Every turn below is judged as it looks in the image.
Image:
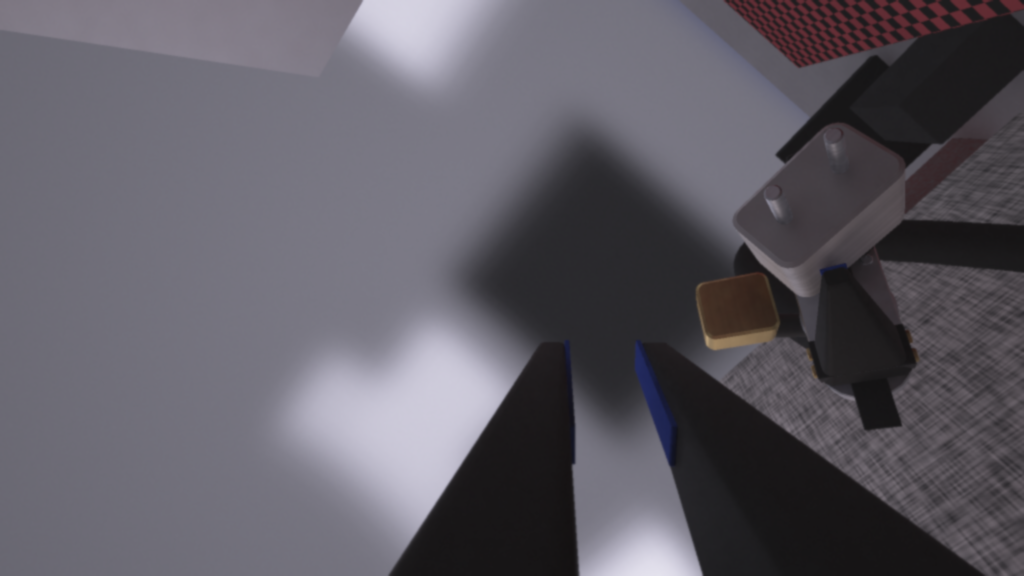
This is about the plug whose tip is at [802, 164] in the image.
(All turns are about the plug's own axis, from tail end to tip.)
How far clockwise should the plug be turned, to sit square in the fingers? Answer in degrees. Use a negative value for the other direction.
30.4
